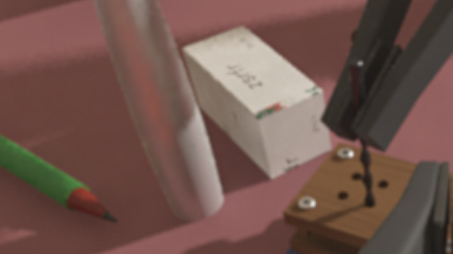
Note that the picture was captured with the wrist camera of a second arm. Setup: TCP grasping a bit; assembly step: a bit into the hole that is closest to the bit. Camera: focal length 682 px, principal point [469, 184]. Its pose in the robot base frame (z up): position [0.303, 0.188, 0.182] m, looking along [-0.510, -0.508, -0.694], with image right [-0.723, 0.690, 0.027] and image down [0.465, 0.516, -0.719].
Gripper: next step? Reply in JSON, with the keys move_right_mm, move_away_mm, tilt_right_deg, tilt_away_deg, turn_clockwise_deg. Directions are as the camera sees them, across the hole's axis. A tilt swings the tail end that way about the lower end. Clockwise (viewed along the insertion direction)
{"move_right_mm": -0.1, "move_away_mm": 0.0, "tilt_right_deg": 0, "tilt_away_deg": 0, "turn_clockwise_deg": 0}

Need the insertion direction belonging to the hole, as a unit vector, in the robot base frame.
[0.00, 0.00, -1.00]

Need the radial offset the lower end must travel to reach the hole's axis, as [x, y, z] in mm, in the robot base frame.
[0.1, 0.0, 0.0]

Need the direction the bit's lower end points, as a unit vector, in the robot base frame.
[0.00, 0.00, -1.00]

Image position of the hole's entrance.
[369, 203]

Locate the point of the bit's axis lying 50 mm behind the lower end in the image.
[355, 72]

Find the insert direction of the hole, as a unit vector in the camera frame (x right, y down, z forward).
[-0.03, 0.72, 0.69]

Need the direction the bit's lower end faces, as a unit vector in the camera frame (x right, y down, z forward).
[-0.03, 0.72, 0.69]

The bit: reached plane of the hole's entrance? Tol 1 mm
yes

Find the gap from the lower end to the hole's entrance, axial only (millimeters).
0.2 mm

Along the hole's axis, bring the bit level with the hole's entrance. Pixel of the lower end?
[369, 203]
